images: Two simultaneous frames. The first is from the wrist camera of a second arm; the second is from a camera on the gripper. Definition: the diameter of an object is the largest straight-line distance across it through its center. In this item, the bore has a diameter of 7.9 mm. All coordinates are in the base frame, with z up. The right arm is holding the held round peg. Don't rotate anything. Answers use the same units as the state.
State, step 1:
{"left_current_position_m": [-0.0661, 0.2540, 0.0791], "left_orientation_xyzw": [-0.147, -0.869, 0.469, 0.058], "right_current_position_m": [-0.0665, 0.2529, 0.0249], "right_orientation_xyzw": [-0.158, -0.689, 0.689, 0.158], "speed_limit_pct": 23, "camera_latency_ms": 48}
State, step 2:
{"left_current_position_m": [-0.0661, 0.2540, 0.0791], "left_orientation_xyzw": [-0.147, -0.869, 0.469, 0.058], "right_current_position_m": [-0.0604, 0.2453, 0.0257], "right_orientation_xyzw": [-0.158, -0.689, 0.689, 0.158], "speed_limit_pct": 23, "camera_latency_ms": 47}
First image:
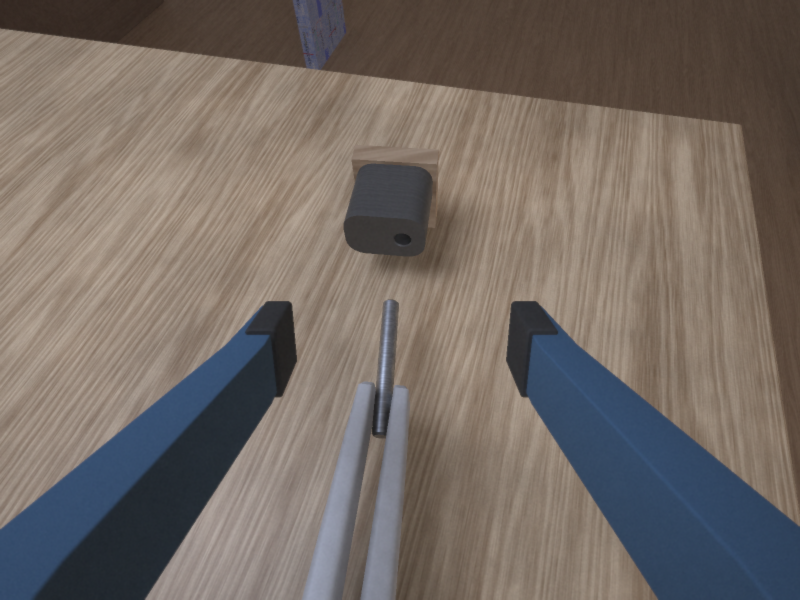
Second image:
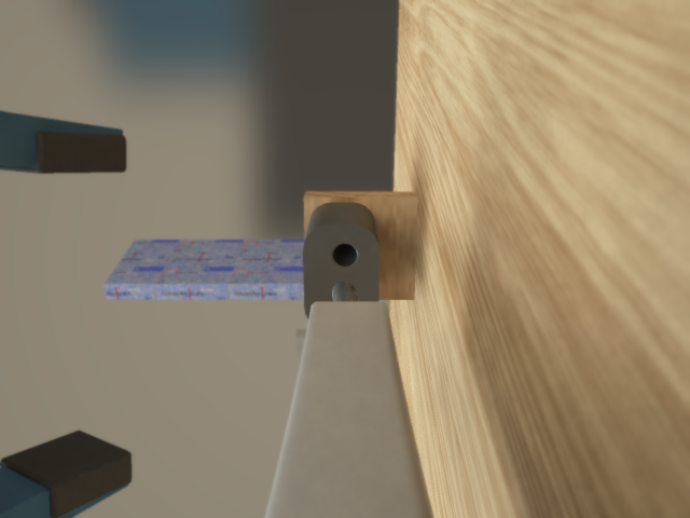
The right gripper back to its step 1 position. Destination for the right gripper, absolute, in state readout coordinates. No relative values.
[-0.0665, 0.2529, 0.0249]
